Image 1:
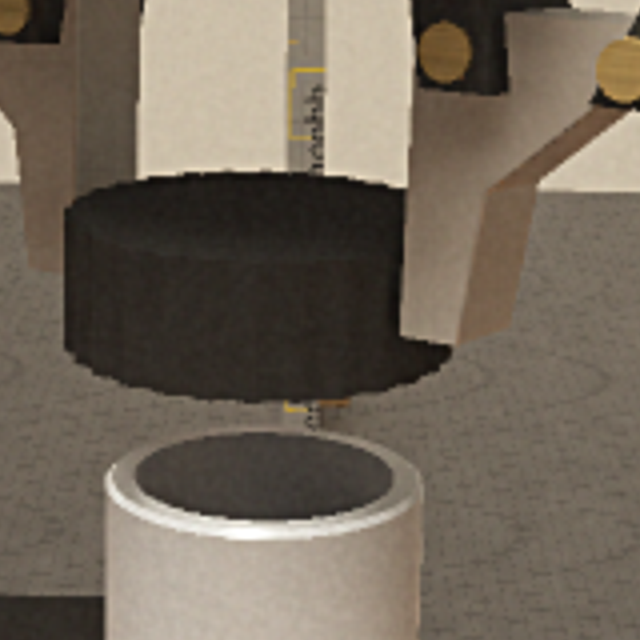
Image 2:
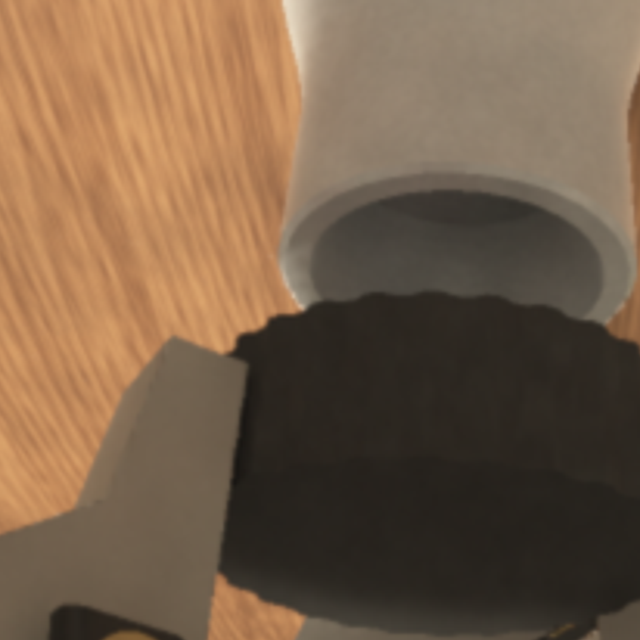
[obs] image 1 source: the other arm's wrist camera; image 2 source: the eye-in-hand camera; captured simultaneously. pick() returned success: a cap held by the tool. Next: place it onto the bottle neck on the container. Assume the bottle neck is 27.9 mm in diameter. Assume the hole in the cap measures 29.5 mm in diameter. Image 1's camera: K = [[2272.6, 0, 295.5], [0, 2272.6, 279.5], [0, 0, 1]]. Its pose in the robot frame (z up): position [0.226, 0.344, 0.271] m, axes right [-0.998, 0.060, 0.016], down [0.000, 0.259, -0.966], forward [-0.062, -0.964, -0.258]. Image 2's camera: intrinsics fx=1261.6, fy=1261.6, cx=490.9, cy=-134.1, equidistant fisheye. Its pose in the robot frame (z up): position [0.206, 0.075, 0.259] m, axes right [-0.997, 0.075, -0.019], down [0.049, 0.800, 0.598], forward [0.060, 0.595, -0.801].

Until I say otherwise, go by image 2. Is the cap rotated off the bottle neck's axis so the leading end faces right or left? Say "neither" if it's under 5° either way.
neither

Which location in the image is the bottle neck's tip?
[456, 280]

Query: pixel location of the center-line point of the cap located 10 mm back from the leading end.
[436, 542]

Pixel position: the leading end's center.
[441, 417]

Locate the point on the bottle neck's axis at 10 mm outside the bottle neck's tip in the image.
[451, 391]

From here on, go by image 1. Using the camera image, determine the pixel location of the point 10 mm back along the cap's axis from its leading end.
[260, 230]

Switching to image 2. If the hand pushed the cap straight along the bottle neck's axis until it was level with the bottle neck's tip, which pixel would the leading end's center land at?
[448, 281]

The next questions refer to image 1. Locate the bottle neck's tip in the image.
[264, 474]

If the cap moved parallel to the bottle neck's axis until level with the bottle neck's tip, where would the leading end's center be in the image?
[257, 475]

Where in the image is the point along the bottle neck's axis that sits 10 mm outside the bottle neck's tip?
[266, 365]

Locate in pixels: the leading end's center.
[258, 342]

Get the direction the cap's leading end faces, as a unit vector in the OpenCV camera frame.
[-0.02, 0.97, 0.26]
